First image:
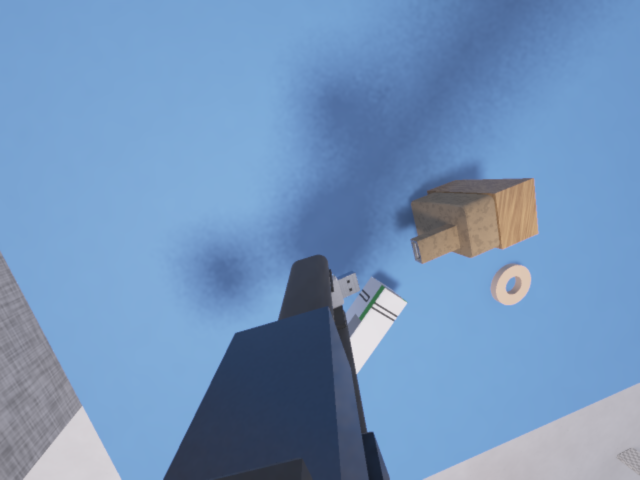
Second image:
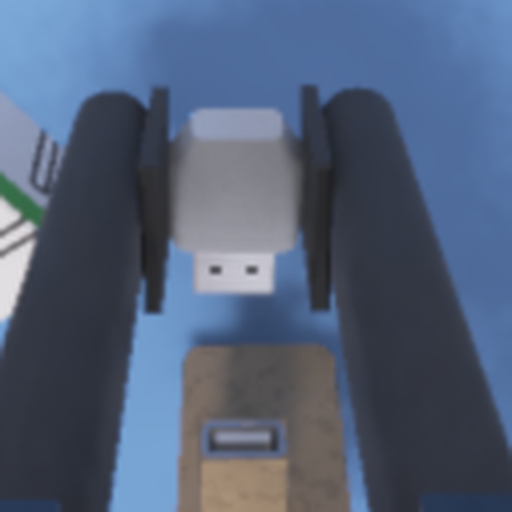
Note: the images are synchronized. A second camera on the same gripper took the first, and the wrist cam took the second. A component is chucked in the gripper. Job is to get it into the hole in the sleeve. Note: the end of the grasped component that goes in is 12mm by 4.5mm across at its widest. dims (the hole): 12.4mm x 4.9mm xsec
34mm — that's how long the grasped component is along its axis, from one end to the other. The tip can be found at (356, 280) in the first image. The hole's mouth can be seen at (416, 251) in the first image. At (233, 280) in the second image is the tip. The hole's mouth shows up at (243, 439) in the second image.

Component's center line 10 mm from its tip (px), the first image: (341, 287)
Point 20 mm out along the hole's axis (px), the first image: (387, 263)
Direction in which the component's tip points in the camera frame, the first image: [0.90, -0.35, 0.25]
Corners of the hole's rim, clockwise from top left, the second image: (208, 427), (278, 425), (279, 451), (208, 452)
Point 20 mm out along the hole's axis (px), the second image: (243, 364)
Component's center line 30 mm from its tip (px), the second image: (236, 145)
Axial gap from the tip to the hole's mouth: 42 mm
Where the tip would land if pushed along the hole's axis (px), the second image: (235, 448)
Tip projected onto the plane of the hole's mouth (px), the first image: (418, 254)
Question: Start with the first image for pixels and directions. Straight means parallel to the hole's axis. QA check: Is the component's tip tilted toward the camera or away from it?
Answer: The tip is tilted 6° away from the camera.
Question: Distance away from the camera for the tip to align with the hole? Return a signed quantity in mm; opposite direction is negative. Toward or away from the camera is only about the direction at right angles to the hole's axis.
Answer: 1
